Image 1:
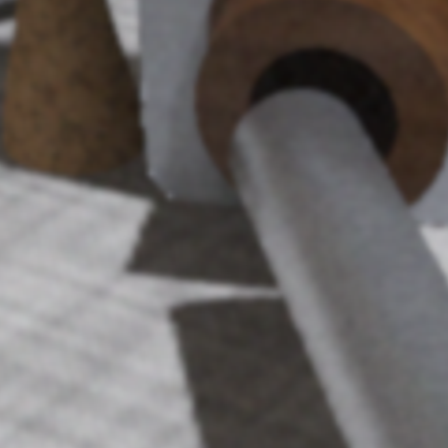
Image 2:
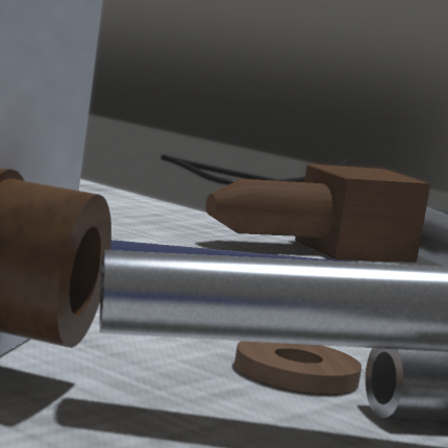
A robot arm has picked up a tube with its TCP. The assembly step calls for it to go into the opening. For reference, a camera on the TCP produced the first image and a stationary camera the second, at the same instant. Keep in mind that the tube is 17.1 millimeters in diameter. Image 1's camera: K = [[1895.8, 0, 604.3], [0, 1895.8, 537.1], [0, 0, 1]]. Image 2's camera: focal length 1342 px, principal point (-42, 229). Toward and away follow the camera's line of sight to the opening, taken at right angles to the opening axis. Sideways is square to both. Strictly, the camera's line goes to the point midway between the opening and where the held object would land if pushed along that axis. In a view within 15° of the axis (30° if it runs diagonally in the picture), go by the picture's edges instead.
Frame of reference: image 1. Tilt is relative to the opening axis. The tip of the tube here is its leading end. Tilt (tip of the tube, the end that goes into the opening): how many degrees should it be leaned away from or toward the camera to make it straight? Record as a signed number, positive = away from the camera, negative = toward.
-9°

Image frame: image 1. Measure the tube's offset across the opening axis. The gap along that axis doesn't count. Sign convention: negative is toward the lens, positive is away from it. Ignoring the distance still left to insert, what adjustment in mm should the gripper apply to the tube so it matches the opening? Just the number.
-3.5

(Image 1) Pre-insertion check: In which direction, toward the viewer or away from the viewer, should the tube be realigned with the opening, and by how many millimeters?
Toward the viewer, 3.5 mm

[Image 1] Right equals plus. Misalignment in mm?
-1.6 mm

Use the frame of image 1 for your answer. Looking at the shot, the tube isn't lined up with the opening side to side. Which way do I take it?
Right

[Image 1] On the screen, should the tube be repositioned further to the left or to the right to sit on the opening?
It should be repositioned further to the right.

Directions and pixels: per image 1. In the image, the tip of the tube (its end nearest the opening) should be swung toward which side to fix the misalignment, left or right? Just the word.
right
